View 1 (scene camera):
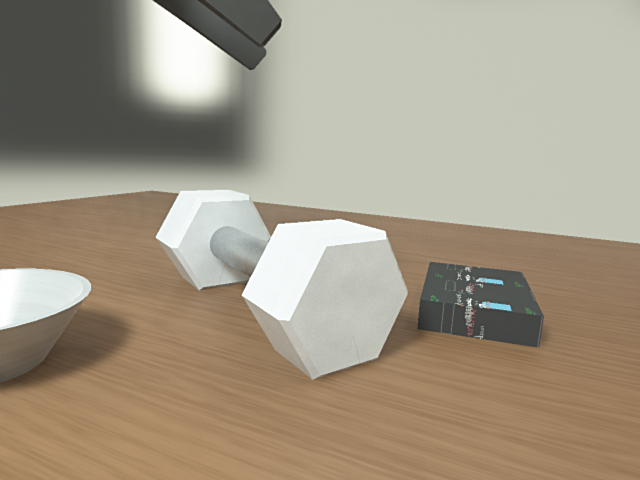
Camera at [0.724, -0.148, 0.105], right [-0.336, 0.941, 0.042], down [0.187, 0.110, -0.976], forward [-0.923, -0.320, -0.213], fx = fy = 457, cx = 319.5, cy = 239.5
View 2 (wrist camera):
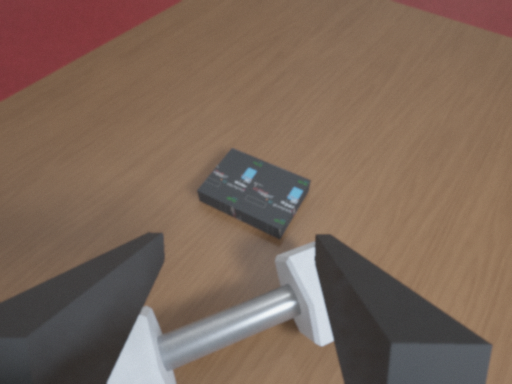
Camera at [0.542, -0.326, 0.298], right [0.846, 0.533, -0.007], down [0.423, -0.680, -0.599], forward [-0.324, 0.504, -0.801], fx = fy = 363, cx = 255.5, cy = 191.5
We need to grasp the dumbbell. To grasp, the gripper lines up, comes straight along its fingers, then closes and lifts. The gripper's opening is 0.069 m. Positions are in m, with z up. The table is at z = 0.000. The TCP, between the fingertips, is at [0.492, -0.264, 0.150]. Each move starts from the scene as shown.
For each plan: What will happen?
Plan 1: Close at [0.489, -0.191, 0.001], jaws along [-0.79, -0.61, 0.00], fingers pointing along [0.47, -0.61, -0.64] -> A finger hits the table on the way in.
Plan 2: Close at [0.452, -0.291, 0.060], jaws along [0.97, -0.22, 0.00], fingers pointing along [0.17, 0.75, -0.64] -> It slips out of the fingers as they lift.
